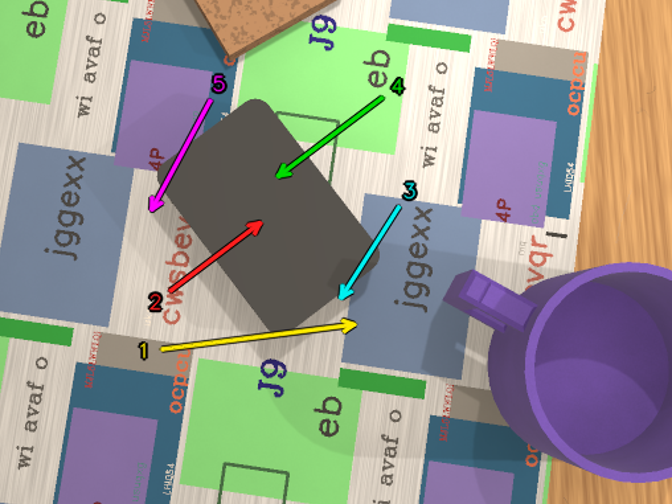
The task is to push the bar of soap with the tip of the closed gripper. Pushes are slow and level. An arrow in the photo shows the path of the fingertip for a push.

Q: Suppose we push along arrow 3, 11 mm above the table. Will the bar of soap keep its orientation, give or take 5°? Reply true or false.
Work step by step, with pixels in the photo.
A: The push goes from (398, 207) to (341, 297).
In the photo, it goes mostly down.
The center of mass is at (268, 218).
The push's line passes right of the center of mass.
Pushing down, right of the center of mass, turns it clockwise.
Answer: false
